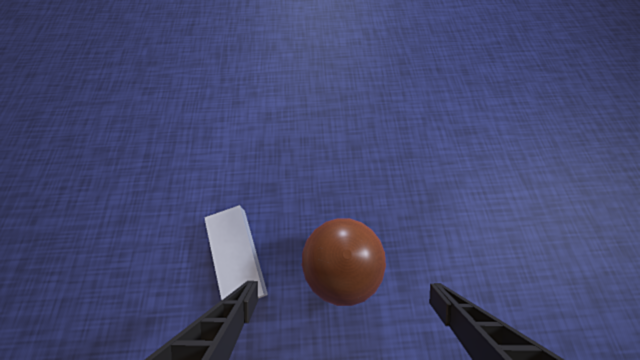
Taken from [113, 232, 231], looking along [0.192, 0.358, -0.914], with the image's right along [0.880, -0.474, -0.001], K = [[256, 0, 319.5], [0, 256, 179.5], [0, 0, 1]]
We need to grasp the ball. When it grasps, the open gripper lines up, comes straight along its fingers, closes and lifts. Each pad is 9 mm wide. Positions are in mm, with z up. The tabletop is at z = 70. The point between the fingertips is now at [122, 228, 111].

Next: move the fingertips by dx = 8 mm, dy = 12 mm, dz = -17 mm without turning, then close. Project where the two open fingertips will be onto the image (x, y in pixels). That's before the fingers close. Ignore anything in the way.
[270, 260] and [413, 262]

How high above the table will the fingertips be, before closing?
25 mm

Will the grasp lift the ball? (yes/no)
yes

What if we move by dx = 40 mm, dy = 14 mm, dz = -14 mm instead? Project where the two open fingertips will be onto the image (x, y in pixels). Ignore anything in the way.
[323, 226] and [462, 227]
